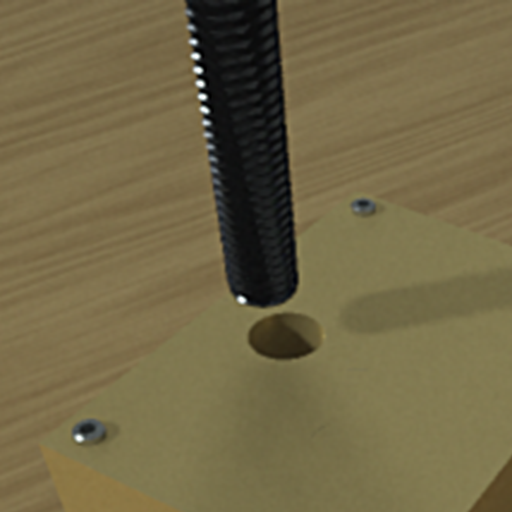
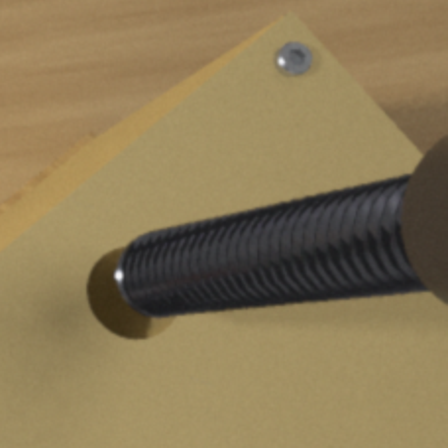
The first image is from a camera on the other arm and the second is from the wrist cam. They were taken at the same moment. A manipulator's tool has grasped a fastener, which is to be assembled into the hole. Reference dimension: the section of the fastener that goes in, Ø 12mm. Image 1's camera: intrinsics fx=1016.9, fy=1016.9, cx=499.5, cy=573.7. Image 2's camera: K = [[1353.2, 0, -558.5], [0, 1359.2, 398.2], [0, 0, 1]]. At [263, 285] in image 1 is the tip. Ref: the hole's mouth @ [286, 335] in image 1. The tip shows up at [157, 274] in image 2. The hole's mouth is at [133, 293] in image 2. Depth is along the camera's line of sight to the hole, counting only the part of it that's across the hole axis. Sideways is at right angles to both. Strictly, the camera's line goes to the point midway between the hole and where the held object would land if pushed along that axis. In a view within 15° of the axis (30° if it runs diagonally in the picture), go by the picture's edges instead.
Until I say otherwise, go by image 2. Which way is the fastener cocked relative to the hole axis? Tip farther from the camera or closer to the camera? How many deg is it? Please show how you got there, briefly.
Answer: Tip at [157, 274]
30 mm back along its center line: [303, 251]
If it were straight, that would be at [303, 213]
The difference has a component of 15.0 px closer to the camera
At about 8.49 px/mm, that's 15.0 / 8.49 = 1.8 mm
Its tail end leans asin(1.8 / 30) = 3° that way, so its tip points farther from the camera
So: 3° farther
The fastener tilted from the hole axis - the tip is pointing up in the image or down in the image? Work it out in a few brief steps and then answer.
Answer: Tip at [157, 274]
30 mm back along its center line: [303, 251]
If it were straight, that would be at [303, 213]
The difference has a component of 35.0 px down in the image
At about 9.06 px/mm, that's 35.0 / 9.06 = 3.9 mm
Its tail end leans asin(3.9 / 30) = 7° that way, so its tip points up in the image
So: Up
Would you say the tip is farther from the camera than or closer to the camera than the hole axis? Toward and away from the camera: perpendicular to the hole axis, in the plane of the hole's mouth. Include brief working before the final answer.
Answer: Image 2: tip at [157, 274], hole at [133, 293]
Image 1: tip at [263, 285], hole at [286, 335]
Let g be the gap along the axis, d the offset away from image 2's camera, and s the offset downward in image 2
s ≈ -1.1 mm
In image 2 it looks 3.5 mm out along the axis: 0.51 g + 0.86 d = 3.5
In image 1 it looks 8.5 mm out along the axis: 0.8 g + 0.33 d - 0.51 s = 8.5
Solving: g = 10.9 mm, d = -2.4 mm
So: Closer
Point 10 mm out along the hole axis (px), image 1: [280, 287]
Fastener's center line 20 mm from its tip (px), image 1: [252, 184]
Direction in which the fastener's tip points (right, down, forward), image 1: [-0.11, 0.53, 0.84]
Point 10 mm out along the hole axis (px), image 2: [172, 277]
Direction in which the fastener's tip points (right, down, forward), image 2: [-0.02, -0.01, 1.00]
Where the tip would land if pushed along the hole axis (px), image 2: [114, 291]
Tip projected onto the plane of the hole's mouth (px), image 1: [271, 338]
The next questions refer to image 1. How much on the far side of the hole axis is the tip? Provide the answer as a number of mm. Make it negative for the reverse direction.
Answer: -0.3
